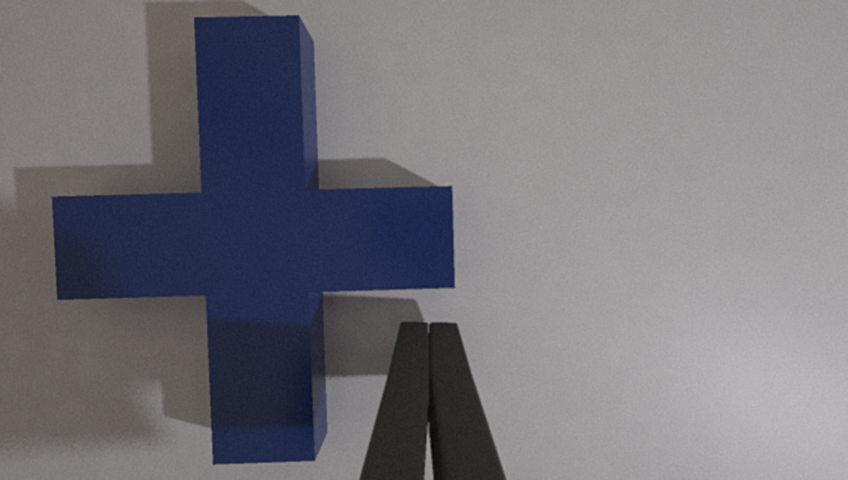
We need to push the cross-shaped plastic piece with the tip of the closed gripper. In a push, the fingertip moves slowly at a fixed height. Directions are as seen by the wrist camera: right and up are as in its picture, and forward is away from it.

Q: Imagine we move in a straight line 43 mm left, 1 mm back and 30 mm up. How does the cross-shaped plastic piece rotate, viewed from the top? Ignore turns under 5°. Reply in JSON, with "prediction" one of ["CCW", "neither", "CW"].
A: {"prediction": "neither"}

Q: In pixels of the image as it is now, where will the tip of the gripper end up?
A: [286, 254]

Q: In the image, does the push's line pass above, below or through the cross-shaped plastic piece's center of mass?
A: Through it

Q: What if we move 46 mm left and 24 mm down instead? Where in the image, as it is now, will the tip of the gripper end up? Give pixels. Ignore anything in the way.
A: [277, 431]
